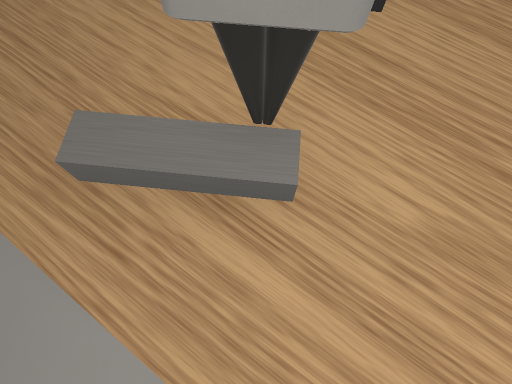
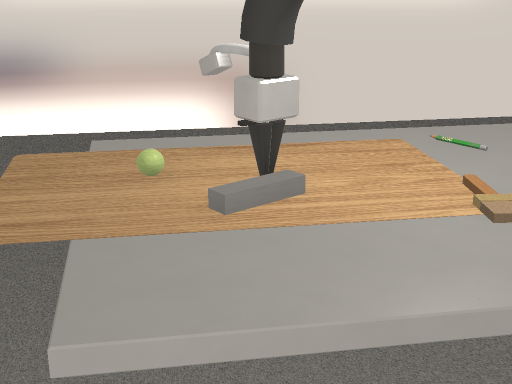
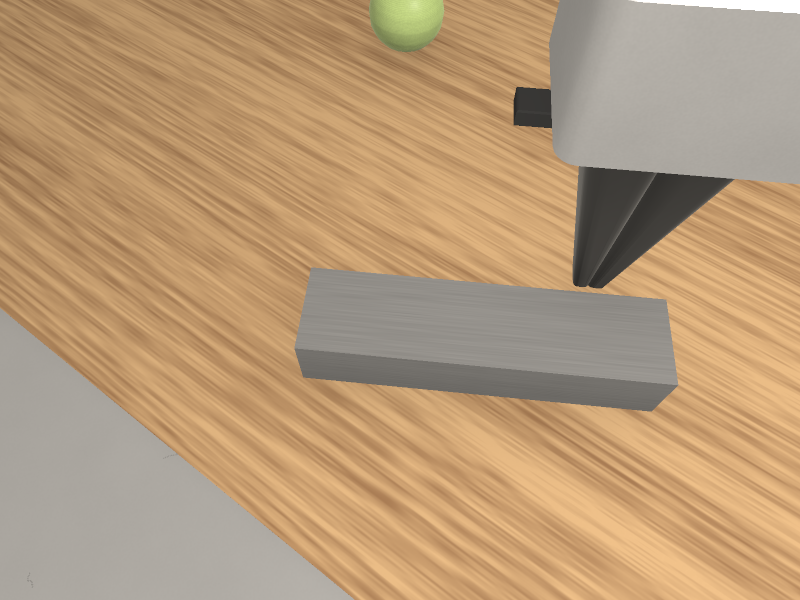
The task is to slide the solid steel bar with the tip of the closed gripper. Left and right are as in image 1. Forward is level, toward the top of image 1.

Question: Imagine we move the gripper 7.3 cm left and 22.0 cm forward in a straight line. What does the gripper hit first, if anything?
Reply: The ball
